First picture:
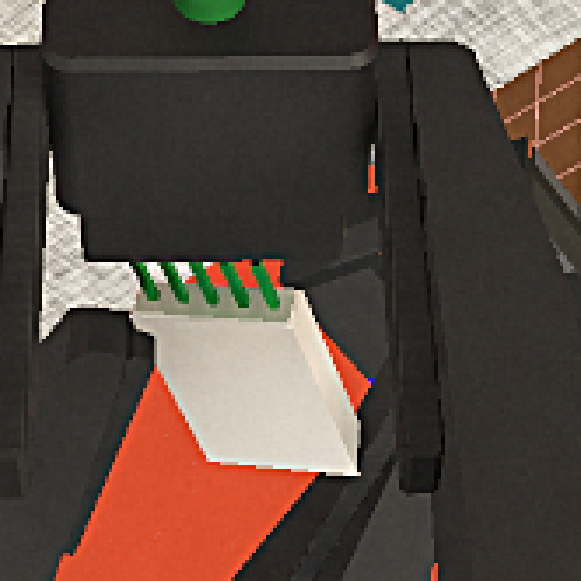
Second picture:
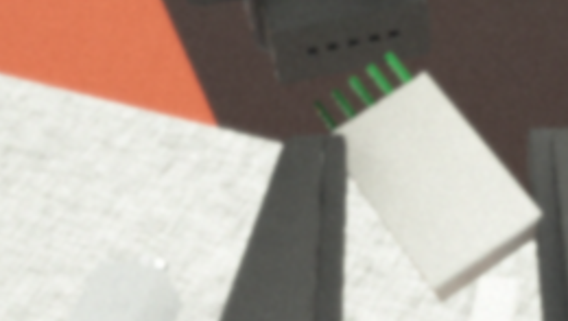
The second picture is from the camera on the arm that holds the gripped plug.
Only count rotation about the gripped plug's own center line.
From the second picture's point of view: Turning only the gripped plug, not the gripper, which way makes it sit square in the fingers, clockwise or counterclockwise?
Clockwise
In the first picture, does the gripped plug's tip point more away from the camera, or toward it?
Toward
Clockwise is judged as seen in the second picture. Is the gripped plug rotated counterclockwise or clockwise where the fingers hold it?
Counterclockwise
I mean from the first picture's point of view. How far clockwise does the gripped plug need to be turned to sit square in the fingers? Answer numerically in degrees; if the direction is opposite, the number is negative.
-15
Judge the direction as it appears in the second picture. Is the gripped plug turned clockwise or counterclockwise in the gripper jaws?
Counterclockwise
